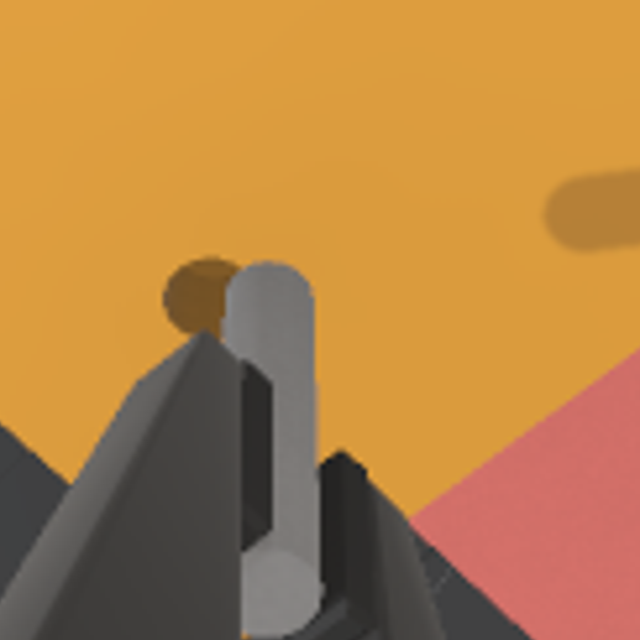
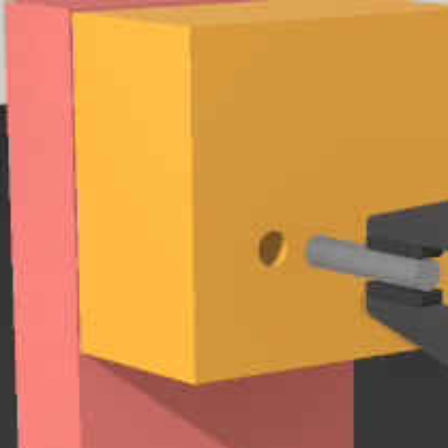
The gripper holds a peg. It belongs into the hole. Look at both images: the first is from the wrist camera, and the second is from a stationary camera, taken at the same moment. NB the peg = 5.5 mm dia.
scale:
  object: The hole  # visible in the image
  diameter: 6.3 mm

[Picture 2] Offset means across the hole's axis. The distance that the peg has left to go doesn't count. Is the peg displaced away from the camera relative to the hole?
Yes

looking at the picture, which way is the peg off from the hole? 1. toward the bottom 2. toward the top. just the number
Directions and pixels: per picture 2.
2
